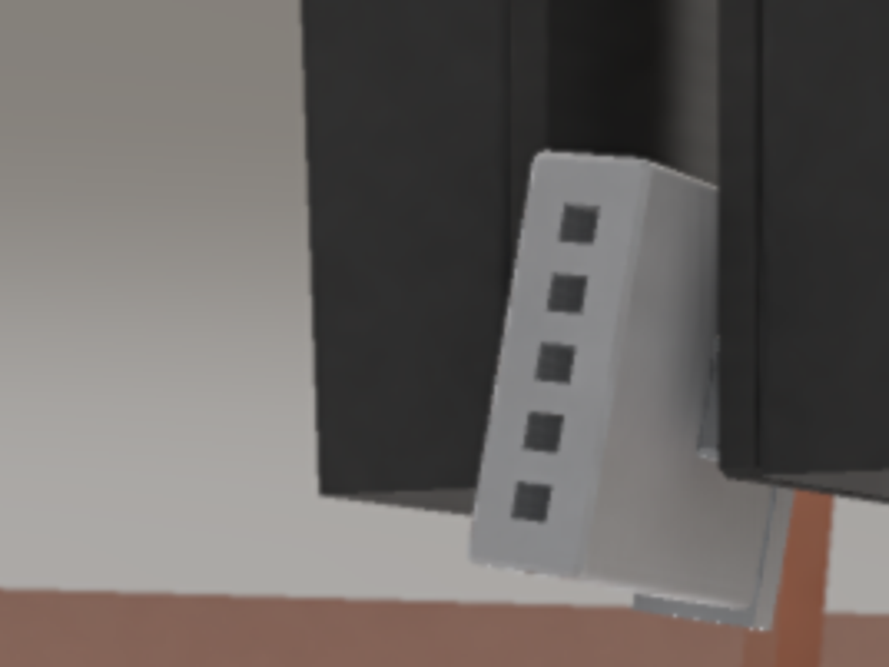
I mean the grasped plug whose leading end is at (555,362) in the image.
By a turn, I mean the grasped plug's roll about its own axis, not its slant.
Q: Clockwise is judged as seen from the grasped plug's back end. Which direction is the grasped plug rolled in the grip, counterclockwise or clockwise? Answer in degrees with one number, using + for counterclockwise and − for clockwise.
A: 9
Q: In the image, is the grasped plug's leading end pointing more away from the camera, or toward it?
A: Toward
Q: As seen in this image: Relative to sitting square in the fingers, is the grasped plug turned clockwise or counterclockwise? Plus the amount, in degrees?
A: 9 degrees clockwise
